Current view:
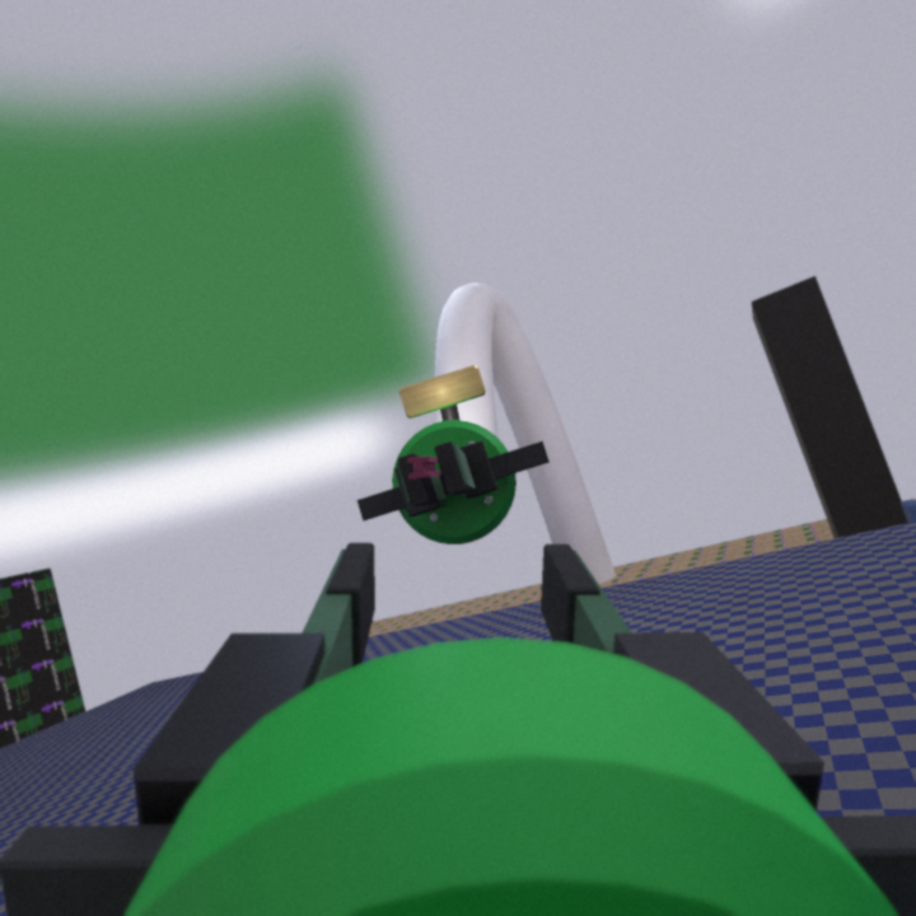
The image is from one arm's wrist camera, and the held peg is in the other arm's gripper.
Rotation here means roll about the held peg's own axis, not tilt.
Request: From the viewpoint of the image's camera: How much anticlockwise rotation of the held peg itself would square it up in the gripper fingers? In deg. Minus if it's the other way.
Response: +11
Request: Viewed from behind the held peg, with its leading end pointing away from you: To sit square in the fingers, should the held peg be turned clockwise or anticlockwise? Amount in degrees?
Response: 11° clockwise
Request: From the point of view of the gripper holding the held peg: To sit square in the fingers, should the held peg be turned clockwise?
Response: Yes
